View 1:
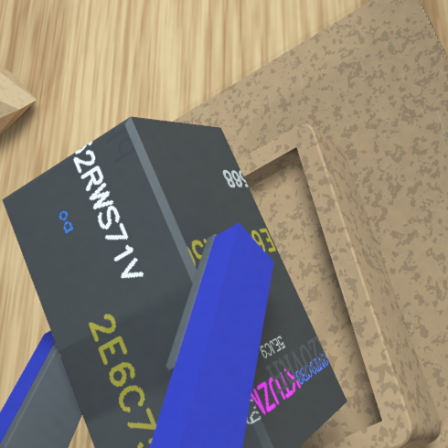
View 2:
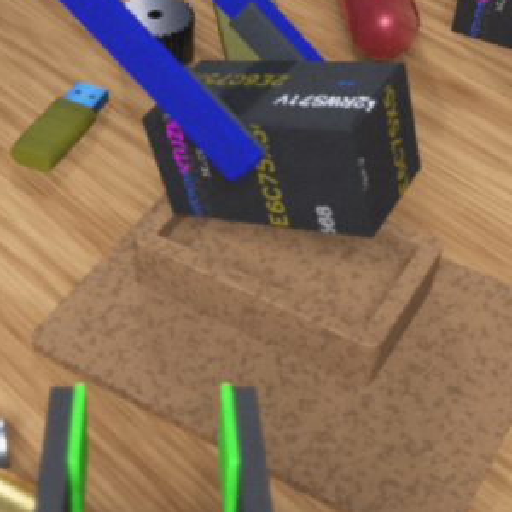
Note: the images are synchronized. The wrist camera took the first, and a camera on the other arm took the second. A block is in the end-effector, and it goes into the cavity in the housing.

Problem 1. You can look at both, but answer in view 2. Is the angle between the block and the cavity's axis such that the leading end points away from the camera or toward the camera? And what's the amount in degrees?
toward, 8°
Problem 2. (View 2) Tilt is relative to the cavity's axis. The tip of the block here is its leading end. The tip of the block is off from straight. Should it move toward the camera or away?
away
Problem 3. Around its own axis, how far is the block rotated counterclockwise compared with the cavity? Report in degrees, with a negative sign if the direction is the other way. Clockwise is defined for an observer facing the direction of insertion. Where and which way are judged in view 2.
1
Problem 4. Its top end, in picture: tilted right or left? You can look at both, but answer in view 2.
left
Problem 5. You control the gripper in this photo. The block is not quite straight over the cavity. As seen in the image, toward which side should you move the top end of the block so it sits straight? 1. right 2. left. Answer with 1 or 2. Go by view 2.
1
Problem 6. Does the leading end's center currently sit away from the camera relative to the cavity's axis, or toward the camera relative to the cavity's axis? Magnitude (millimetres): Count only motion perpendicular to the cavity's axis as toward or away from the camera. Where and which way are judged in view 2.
toward, 0.2 mm
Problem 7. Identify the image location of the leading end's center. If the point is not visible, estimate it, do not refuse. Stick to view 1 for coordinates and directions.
(224, 289)
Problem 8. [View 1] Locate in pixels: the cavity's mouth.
(269, 302)
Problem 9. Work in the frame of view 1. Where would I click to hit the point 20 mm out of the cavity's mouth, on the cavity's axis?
(213, 288)
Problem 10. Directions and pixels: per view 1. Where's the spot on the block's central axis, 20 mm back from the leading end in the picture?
(164, 308)
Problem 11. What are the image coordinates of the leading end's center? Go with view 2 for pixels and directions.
(293, 194)
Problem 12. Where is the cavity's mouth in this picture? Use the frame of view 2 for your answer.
(287, 239)
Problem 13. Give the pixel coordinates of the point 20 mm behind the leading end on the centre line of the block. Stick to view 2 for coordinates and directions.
(277, 127)
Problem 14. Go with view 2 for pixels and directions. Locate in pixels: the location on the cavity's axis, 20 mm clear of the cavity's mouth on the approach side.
(293, 183)
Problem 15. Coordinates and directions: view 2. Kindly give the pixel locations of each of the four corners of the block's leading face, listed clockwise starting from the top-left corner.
(228, 158), (416, 173), (371, 238), (178, 214)
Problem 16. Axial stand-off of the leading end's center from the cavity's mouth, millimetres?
16.5 mm
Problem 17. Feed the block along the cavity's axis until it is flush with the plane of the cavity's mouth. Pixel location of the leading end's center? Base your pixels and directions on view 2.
(288, 240)
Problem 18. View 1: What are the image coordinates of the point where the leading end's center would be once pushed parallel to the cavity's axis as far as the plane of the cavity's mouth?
(269, 300)
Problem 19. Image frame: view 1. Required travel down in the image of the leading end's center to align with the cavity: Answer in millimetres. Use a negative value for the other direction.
0.3
